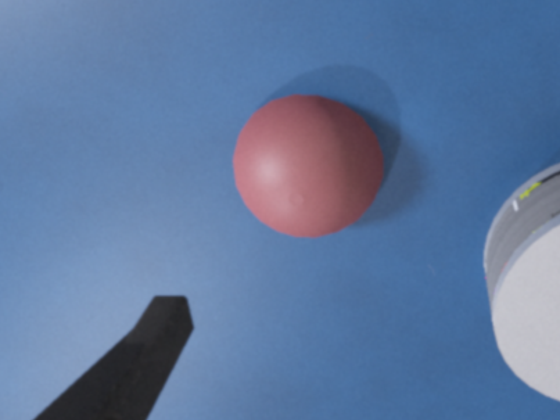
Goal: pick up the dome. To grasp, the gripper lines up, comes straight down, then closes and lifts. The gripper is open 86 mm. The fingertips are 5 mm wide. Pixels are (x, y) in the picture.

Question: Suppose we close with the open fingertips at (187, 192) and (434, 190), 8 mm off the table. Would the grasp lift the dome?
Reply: Yes.
